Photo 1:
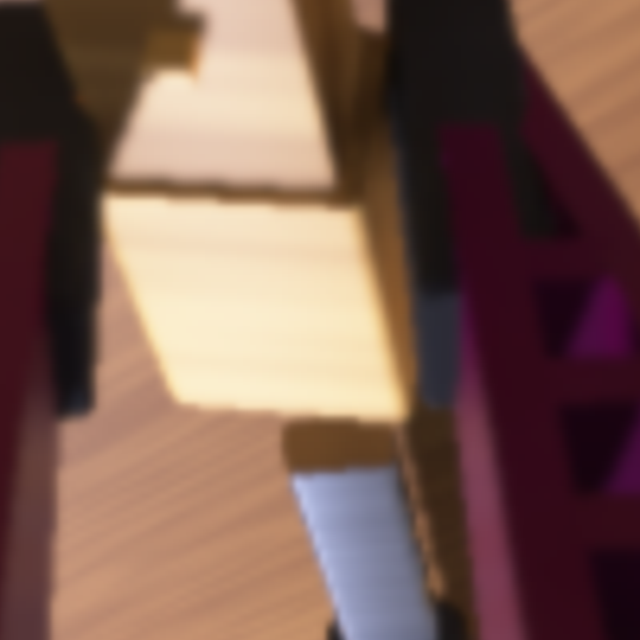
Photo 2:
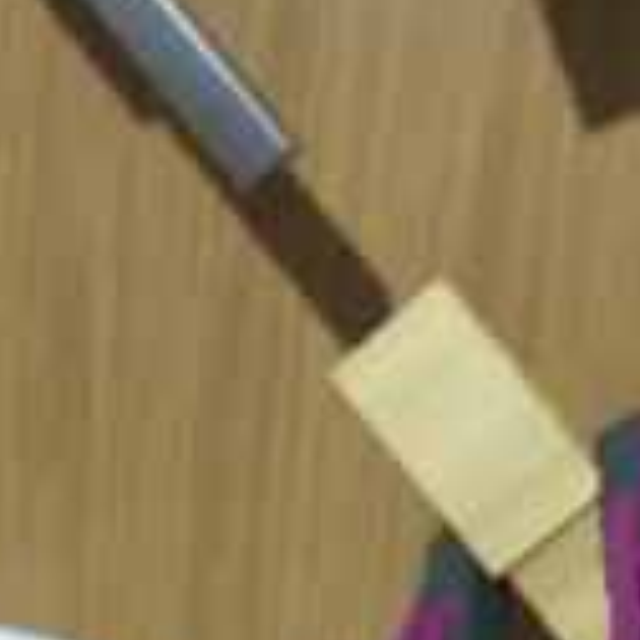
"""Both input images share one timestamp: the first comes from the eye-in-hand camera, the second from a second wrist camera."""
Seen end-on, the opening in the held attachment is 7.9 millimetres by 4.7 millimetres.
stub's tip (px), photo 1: (338, 443)
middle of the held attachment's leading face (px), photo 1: (302, 331)
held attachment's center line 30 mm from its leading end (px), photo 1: (219, 47)
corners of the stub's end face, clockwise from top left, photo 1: (281, 420), (392, 409), (396, 467), (284, 477)
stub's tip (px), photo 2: (275, 170)
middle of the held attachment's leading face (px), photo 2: (394, 329)
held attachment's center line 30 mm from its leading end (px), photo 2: (591, 571)
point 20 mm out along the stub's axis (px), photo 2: (400, 321)
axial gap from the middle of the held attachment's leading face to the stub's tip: 20.5 mm
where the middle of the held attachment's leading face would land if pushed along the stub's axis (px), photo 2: (264, 171)
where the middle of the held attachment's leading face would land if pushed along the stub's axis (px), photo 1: (344, 473)

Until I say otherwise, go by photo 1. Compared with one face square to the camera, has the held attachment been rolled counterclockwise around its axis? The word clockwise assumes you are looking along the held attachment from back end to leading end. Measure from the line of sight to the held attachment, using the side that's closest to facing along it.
no

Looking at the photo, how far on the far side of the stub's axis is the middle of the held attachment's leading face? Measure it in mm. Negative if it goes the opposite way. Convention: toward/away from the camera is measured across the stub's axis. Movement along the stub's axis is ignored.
-2.1

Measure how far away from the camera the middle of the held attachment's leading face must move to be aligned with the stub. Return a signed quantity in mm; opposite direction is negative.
2.1

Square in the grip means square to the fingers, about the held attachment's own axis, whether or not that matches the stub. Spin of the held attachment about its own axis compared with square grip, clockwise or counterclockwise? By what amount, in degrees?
clockwise, 10°

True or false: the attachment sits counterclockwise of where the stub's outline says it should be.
False.

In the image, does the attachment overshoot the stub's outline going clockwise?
Yes.

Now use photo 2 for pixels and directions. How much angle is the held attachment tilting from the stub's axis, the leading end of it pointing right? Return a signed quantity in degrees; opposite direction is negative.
0
